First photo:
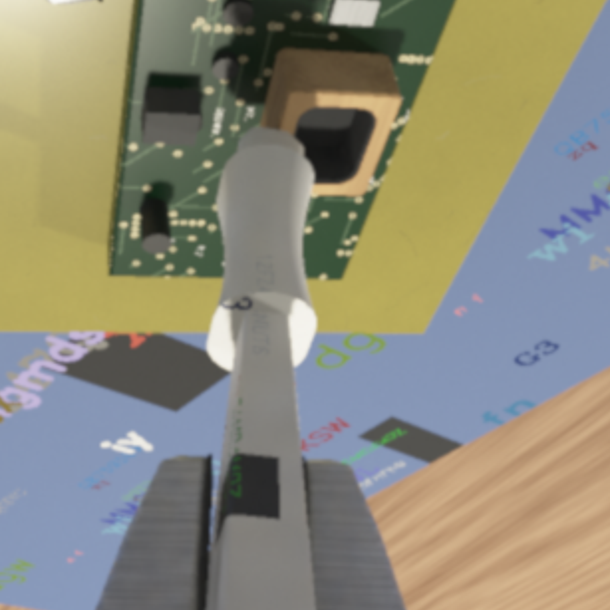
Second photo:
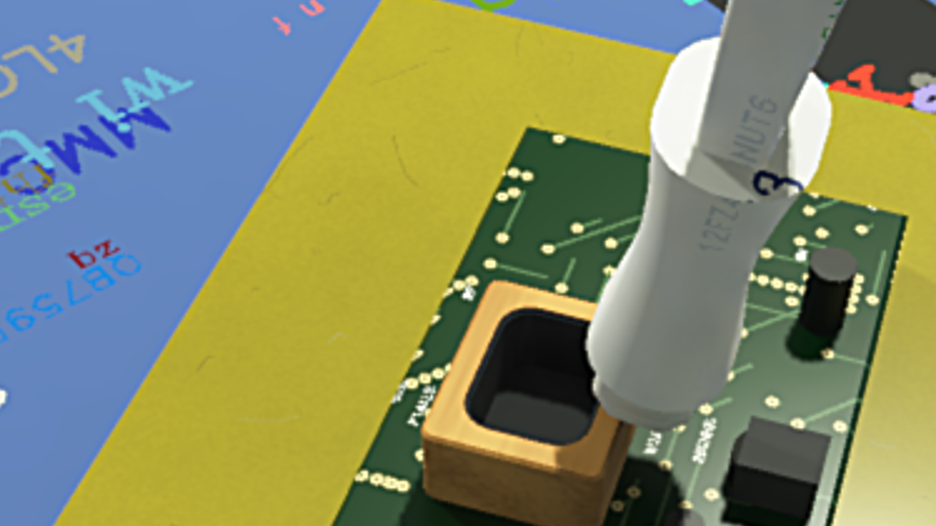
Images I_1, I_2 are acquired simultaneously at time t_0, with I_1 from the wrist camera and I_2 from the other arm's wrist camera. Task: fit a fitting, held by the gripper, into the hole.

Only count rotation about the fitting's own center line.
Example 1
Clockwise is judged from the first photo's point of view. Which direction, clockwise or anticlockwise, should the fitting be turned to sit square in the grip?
Anticlockwise

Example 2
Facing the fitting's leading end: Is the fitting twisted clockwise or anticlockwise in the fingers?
Anticlockwise
